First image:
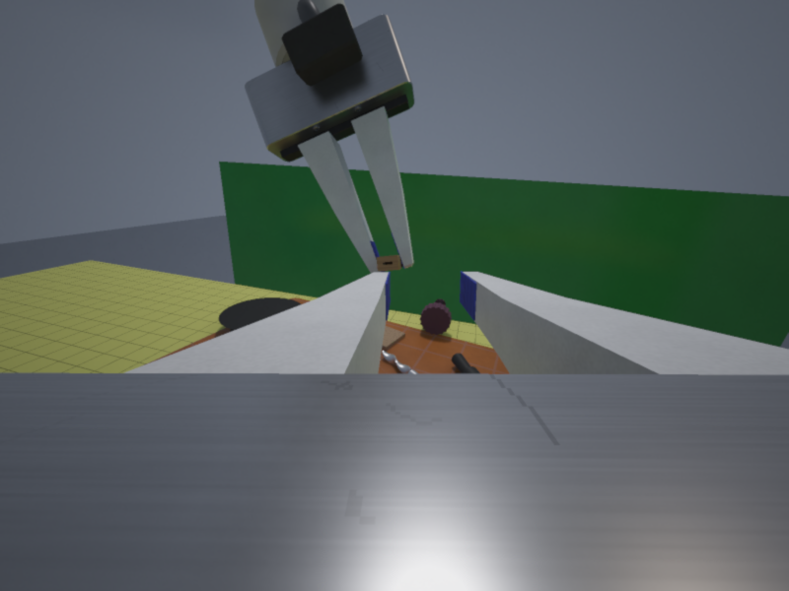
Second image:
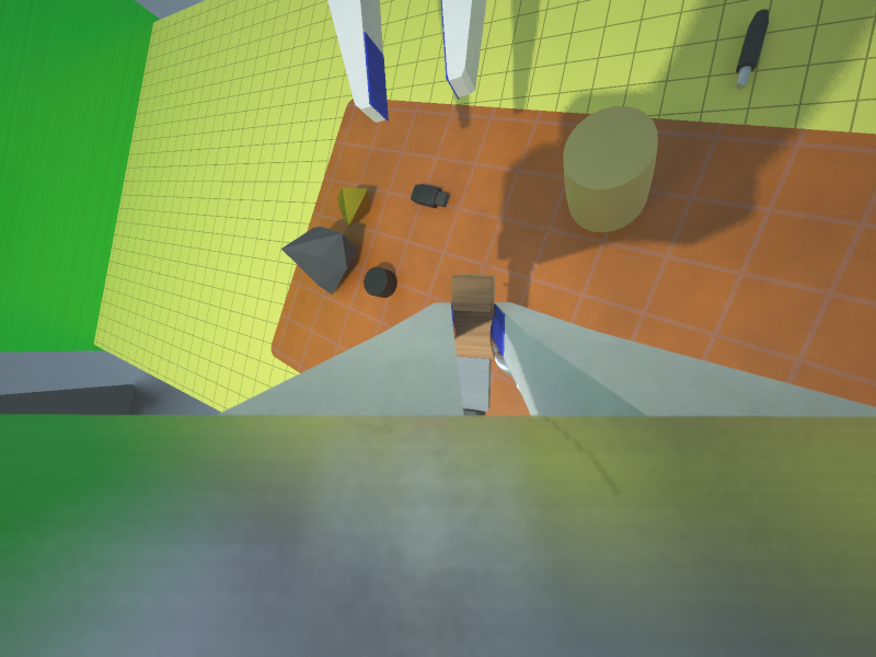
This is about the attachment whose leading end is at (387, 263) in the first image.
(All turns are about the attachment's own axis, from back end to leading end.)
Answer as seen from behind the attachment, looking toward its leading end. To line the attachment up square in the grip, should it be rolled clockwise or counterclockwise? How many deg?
clockwise, 15°
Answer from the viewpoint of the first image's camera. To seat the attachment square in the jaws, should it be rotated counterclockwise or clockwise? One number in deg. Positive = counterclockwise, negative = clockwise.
+15
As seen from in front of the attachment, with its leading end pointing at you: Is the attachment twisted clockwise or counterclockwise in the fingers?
clockwise
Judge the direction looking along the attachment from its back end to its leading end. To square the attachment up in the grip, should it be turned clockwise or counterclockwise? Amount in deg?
clockwise, 15°
